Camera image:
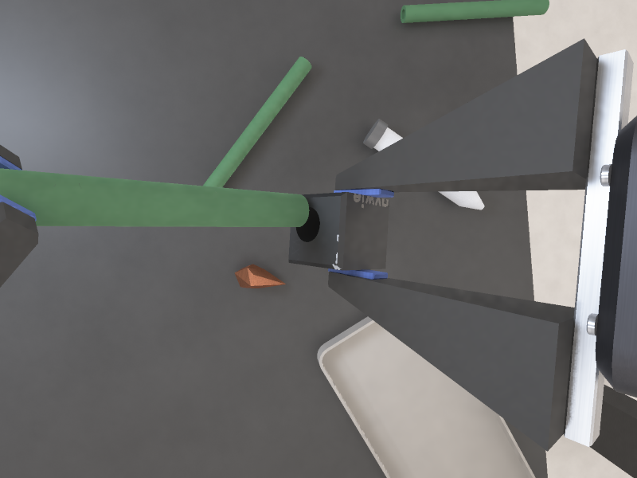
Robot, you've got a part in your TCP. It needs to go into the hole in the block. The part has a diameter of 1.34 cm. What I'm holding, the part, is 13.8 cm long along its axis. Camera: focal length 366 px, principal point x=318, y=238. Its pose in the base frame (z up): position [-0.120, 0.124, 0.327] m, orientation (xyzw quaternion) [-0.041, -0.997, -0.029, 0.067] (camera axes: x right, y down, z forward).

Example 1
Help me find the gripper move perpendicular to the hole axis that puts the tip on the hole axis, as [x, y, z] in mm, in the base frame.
[-1.1, 5.5, 2.7]
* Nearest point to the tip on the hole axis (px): x=302, y=224
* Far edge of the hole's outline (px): x=296, y=223
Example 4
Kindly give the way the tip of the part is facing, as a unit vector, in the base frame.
[-0.80, 0.08, -0.59]
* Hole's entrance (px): x=307, y=224
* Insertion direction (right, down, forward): [0.71, 0.04, 0.70]
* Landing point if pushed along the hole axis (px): x=303, y=211
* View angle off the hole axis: 47 deg
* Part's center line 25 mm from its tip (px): x=245, y=208
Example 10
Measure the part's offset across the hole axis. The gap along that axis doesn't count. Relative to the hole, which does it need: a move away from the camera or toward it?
toward
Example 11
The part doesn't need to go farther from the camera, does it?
No, it doesn't.
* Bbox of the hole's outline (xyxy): [295, 207, 319, 242]
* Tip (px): x=298, y=210
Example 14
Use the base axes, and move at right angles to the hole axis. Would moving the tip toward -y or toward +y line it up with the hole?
+y
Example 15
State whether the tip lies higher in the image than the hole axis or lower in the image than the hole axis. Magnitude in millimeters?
Higher, 5.2 mm
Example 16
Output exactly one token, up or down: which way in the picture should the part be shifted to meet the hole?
down
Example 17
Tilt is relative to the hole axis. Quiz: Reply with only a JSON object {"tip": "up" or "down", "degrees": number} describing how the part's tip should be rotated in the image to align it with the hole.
{"tip": "down", "degrees": 3}
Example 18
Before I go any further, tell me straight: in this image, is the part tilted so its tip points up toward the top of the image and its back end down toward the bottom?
Yes
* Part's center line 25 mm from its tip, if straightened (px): x=246, y=204
